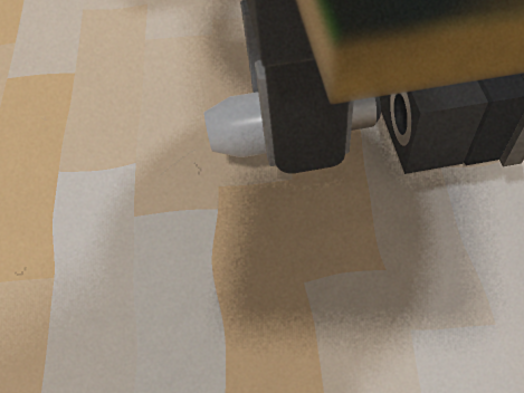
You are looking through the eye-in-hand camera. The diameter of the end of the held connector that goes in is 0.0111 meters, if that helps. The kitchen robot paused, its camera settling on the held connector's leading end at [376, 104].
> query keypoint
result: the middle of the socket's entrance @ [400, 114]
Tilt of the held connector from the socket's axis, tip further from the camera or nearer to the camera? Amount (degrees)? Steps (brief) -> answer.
If it were straight, the held connector would be seen about 75° from end-on
It's seen about 75° from end-on
Its rear end leans 75 - 75 = 0°
=> 0°
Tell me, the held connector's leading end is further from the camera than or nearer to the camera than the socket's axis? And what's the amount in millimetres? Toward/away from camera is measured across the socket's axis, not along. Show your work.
Tip at [376, 104], socket at [400, 114]
Gap along the axis ≈ 7.3 mm
Pushed straight in, it lands at [403, 100]
Its miss has a component of 4.0 px nearer to the camera
Scale that way ≈ 1.18 px/mm
Offset = 4.0 / 1.18 = 3.4 mm
=> 3.4 mm nearer
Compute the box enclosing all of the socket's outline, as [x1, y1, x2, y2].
[393, 92, 407, 134]
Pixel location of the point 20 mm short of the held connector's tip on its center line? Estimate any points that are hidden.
[302, 116]
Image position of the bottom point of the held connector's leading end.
[378, 119]
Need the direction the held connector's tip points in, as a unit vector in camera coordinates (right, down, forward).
[0.98, -0.19, 0.10]
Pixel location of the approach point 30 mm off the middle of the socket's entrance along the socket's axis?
[293, 131]
